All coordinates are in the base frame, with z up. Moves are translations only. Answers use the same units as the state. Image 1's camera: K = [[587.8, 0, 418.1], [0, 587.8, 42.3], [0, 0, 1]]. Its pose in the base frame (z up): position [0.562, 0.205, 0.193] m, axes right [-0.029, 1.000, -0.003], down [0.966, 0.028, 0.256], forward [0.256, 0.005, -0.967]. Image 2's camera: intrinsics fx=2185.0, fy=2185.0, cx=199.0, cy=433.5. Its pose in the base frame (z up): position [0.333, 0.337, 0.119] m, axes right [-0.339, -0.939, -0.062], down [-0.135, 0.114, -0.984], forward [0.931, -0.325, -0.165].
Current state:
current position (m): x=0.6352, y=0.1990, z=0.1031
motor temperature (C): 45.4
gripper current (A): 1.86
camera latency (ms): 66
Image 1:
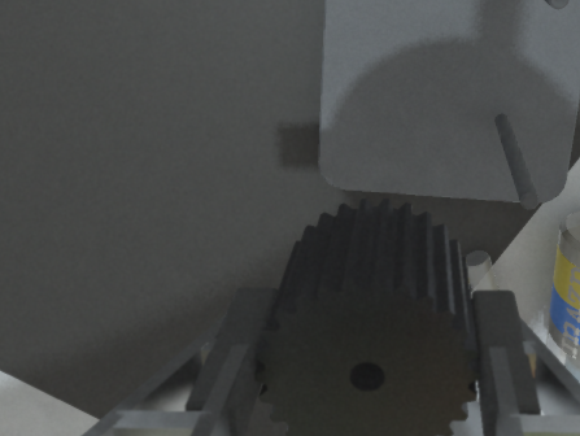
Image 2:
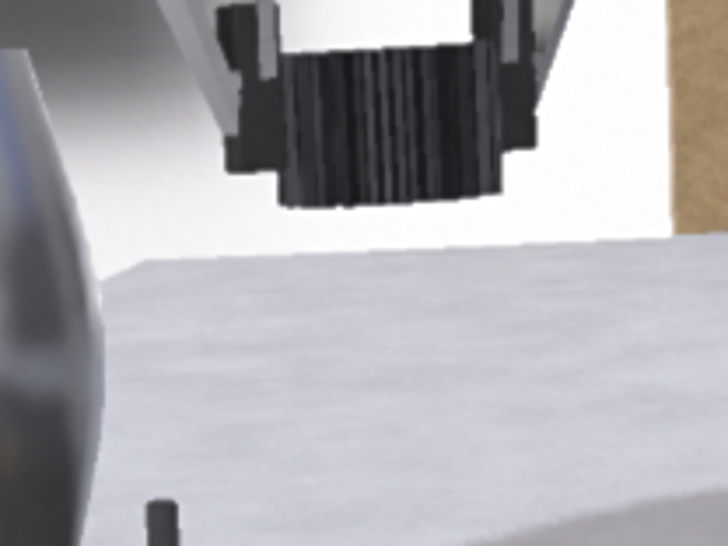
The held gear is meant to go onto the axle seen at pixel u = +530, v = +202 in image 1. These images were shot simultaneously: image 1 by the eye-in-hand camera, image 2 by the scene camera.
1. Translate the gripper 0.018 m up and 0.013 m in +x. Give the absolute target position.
x=0.6482, y=0.1990, z=0.1211

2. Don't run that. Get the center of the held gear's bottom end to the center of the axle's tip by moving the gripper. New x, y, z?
x=0.6426, y=0.2360, z=0.0603

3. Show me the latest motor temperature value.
45.4 C
